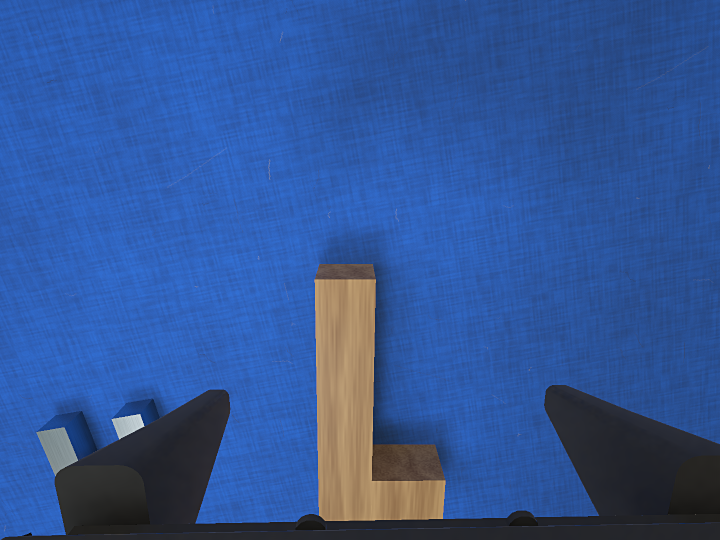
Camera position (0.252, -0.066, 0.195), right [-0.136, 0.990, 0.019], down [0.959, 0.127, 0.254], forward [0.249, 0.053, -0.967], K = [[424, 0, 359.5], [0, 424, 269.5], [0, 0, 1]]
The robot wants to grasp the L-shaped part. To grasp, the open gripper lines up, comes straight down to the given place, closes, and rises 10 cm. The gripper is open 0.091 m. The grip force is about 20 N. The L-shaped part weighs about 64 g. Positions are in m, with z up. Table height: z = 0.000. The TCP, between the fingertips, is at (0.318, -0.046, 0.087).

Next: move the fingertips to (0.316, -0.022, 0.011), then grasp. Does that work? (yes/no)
no

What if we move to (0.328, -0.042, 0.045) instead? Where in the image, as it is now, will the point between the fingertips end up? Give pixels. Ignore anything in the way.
(385, 366)

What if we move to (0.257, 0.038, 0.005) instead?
(579, 201)

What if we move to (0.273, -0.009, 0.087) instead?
(550, 267)

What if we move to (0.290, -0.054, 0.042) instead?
(367, 265)
